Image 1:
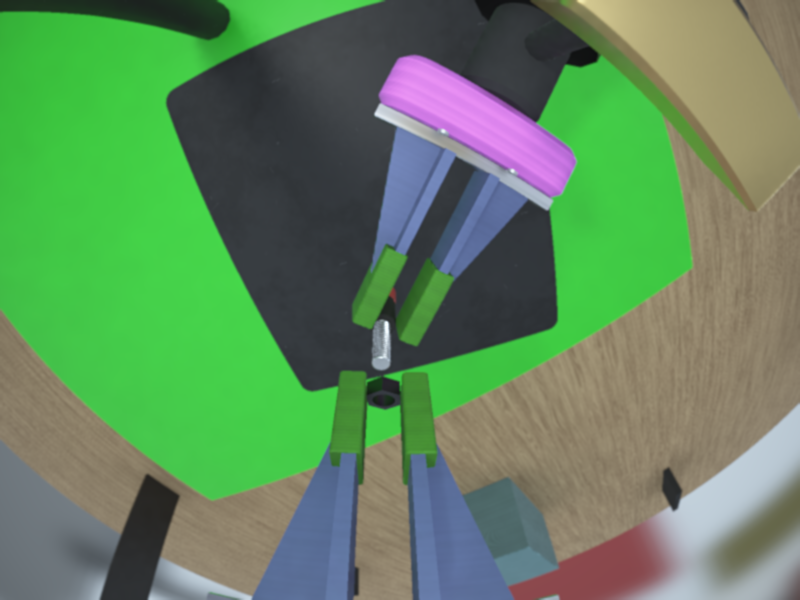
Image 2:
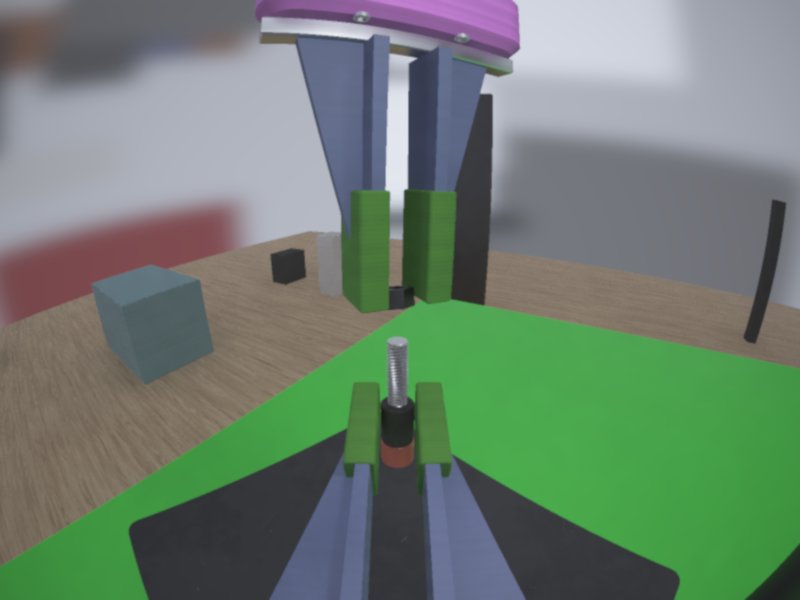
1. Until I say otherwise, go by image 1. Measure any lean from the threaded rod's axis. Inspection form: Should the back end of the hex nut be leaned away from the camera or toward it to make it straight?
The back end should be leaned 9° toward the camera.
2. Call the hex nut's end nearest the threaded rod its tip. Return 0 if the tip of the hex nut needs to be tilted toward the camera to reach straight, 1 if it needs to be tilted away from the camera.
1
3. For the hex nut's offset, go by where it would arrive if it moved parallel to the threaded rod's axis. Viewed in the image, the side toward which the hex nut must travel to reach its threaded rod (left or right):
Left
